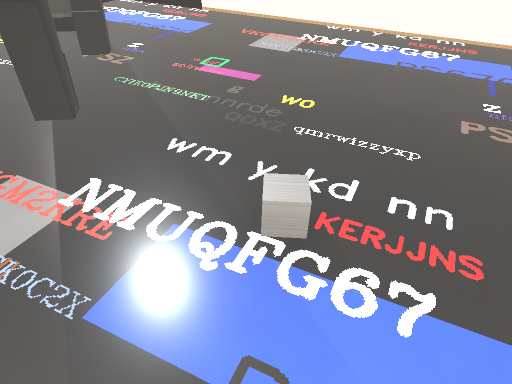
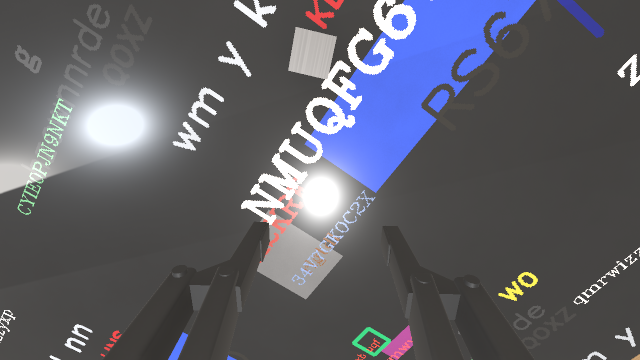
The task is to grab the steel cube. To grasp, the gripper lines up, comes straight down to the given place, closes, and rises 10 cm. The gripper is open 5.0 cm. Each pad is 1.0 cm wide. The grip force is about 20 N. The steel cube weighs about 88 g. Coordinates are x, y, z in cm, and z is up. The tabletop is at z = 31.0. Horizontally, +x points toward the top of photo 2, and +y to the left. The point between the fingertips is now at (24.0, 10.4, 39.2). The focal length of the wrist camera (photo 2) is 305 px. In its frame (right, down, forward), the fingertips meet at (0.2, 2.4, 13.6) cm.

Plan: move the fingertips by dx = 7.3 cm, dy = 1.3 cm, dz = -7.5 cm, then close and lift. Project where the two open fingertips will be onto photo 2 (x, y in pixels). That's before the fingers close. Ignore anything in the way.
(264, 62) and (347, 64)

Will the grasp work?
Yes.
